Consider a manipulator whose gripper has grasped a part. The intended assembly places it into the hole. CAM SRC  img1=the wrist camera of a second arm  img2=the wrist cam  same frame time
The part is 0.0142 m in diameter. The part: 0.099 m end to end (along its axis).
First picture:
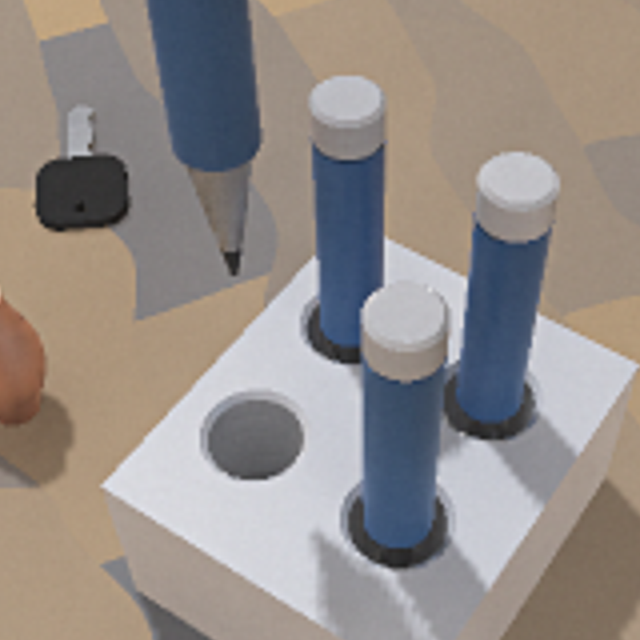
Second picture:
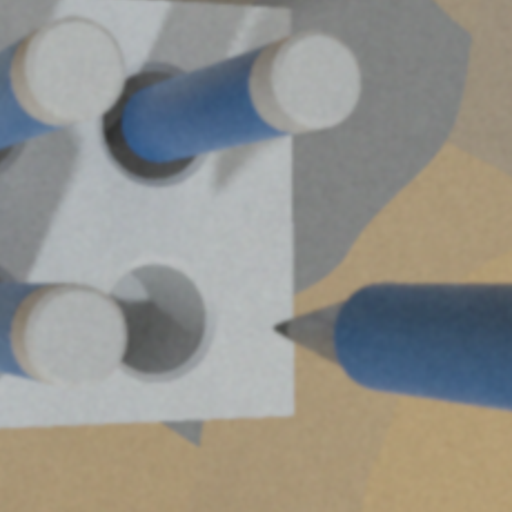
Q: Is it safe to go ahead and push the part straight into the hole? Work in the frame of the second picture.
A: Yes. It's lined up and straight, so slide it straight in.
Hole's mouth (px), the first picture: (255, 435)
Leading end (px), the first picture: (234, 273)
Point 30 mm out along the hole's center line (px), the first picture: (243, 350)
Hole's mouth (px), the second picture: (157, 319)
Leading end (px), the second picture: (277, 328)
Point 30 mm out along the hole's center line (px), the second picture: (220, 323)
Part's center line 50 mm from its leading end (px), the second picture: (454, 342)
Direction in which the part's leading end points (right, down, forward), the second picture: [-0.34, 0.05, 0.94]
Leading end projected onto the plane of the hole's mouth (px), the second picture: (156, 319)
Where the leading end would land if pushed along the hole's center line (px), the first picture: (256, 434)
